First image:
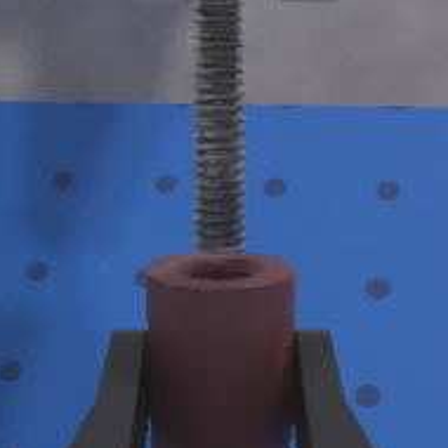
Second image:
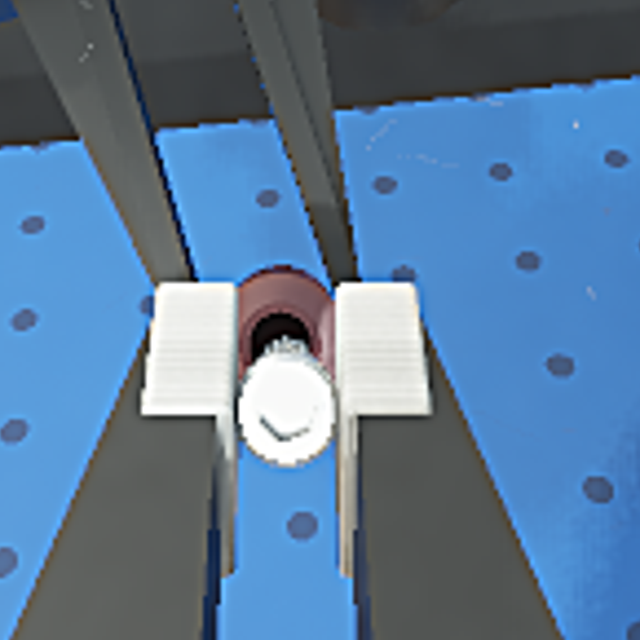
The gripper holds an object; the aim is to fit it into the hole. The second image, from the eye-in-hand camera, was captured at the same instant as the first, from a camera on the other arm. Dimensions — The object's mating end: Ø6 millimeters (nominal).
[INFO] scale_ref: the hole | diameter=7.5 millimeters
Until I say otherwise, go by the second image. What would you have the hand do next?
Move the object 1 mm left and 2 mm toward the top of the picture. Then push it straight in.
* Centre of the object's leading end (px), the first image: (219, 247)
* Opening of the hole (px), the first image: (220, 268)
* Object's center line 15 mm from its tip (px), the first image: (219, 110)
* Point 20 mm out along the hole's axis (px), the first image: (220, 81)
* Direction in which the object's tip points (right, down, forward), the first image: [0.00, 0.94, 0.34]
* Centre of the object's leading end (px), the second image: (286, 363)
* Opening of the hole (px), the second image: (280, 345)
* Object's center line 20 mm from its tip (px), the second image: (286, 381)
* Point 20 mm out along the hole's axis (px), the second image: (279, 360)
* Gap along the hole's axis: 2 mm
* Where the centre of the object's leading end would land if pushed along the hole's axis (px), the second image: (286, 362)
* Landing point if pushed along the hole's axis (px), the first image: (219, 263)
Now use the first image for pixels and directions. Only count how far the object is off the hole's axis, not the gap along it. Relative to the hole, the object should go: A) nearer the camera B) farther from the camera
A
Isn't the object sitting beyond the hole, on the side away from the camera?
Yes
